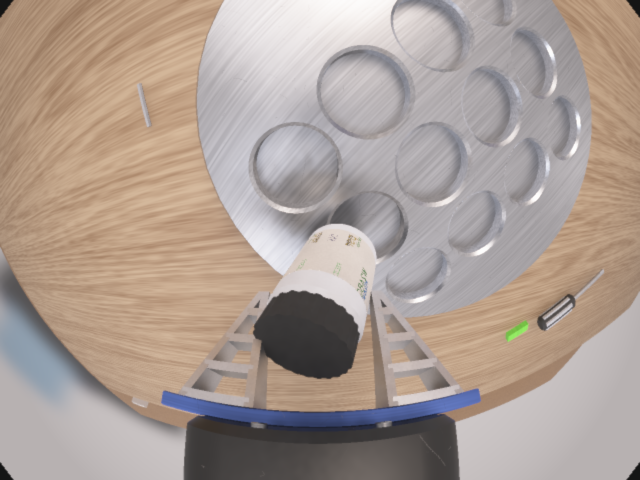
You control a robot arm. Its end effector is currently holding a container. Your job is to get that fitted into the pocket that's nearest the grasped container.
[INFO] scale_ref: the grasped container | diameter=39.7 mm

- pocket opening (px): [368, 231]
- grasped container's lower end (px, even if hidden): [341, 254]
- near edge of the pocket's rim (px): [360, 195]
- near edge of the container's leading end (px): [333, 226]
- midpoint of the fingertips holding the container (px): [320, 295]
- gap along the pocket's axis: 9.7 mm
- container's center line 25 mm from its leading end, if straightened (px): [345, 284]
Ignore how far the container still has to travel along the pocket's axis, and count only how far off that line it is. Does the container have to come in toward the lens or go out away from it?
in
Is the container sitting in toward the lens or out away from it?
out
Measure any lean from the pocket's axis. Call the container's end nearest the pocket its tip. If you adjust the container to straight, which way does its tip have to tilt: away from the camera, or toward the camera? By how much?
Toward the camera, 5 degrees
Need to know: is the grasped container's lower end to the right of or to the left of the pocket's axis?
left
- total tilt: 17 degrees
